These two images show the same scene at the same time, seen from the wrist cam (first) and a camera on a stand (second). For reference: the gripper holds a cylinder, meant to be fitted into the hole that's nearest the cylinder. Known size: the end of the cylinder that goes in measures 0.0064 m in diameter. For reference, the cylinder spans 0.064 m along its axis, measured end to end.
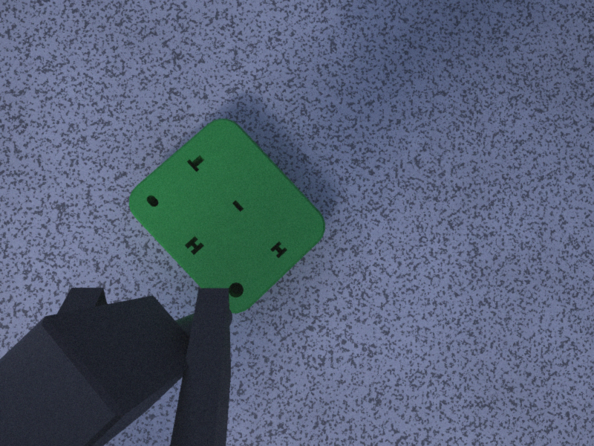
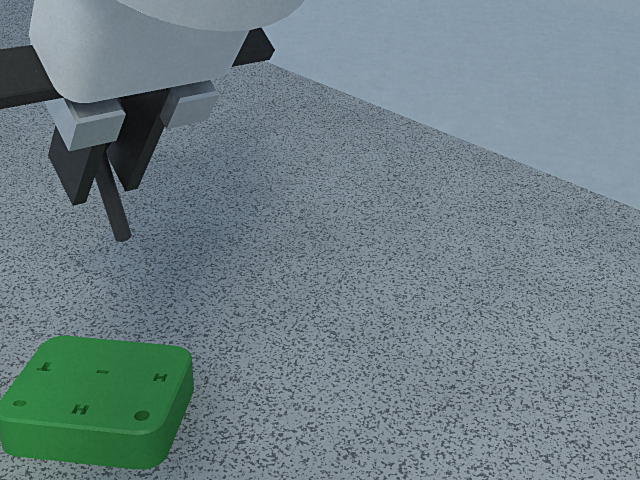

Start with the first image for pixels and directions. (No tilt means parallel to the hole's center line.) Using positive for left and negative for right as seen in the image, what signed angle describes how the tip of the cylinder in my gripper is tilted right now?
-11°
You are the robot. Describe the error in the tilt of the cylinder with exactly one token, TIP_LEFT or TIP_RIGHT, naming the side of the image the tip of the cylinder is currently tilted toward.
TIP_RIGHT
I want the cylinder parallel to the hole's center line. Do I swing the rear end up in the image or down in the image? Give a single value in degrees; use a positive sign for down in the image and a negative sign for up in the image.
1
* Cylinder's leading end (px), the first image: [220, 317]
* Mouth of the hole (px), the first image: [236, 290]
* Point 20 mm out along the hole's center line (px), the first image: [233, 293]
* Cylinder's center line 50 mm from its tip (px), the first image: [114, 370]
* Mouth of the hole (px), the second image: [142, 415]
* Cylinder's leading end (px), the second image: [123, 237]
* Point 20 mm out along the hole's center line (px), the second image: [138, 378]
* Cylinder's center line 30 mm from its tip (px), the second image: [101, 169]
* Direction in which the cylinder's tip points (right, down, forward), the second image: [0.12, 0.82, 0.55]
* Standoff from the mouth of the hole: 86.8 mm
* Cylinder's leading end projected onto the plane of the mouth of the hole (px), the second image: [141, 415]
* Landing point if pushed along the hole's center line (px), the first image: [236, 289]
